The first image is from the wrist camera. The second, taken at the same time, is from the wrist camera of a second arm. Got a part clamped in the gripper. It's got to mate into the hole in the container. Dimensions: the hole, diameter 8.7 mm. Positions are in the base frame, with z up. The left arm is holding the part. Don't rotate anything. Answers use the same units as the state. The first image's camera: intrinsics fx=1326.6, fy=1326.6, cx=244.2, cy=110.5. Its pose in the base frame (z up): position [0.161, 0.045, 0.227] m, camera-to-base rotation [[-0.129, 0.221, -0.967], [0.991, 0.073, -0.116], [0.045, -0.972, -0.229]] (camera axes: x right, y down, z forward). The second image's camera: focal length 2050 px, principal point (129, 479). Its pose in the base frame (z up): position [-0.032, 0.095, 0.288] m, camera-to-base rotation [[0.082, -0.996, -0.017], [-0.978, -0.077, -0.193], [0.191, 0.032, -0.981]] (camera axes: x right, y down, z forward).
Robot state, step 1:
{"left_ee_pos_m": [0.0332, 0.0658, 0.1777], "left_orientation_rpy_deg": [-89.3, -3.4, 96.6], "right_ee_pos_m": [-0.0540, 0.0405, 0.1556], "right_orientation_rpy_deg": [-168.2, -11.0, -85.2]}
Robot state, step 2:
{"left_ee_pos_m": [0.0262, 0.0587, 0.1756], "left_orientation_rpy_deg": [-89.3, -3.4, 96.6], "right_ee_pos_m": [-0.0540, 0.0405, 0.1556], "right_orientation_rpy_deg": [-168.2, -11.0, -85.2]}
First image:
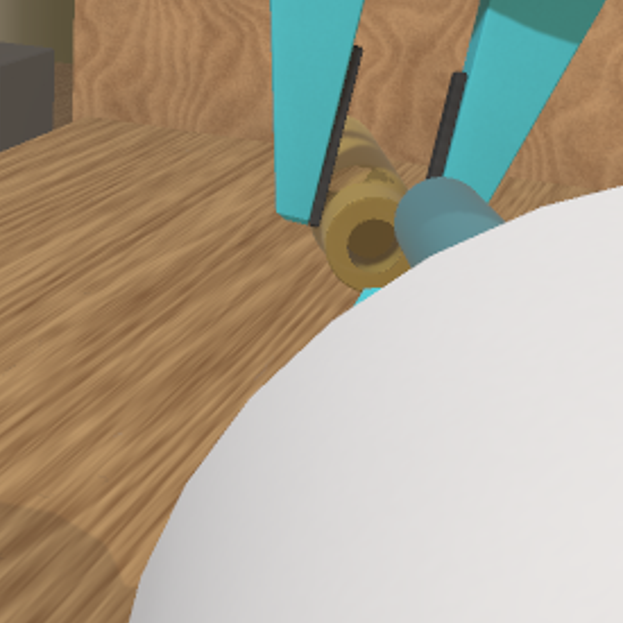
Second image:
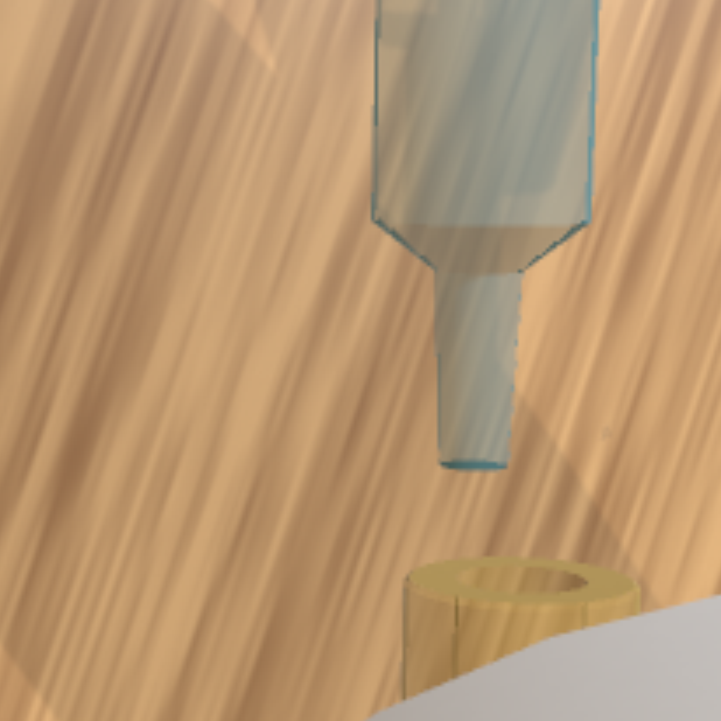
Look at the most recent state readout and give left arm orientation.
[-89.3, -3.4, 96.6]

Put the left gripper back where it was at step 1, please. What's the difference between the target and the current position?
[0.0070, 0.0071, 0.0021]

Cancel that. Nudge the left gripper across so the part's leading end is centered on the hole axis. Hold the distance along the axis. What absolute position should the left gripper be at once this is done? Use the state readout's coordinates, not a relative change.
[0.0280, 0.0520, 0.1672]
